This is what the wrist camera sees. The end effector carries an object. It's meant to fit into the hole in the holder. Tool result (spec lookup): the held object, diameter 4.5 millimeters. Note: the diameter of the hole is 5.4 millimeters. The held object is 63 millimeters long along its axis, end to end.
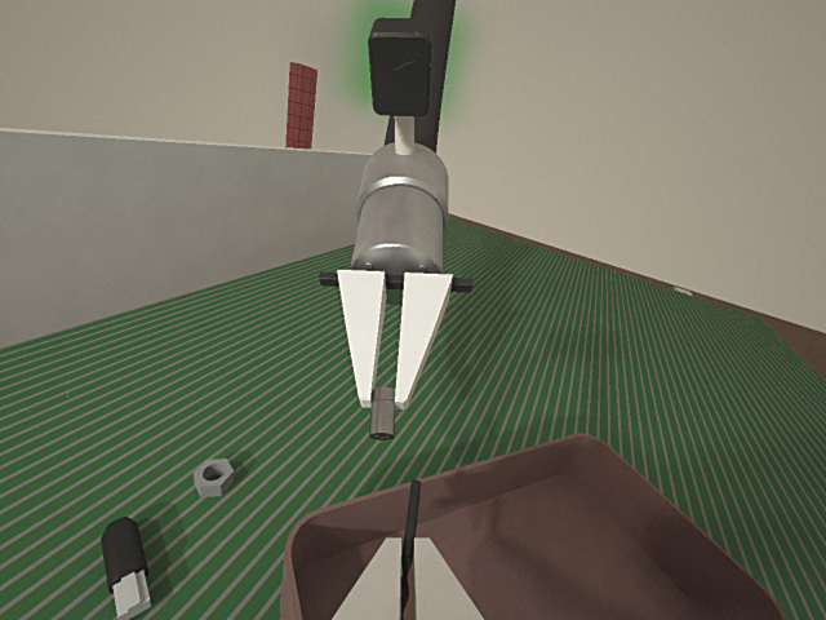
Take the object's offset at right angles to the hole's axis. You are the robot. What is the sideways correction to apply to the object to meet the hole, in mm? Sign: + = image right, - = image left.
-16.6 mm

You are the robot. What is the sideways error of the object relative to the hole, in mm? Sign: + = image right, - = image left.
+16.6 mm

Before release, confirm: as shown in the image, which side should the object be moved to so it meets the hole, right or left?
Left

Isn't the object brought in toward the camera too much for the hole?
Yes

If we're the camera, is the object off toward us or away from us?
toward us

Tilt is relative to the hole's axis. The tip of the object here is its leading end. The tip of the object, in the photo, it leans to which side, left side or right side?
right

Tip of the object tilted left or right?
Right

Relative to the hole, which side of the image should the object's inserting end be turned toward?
Left

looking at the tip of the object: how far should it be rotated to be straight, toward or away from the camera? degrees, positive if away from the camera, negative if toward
-6.2°
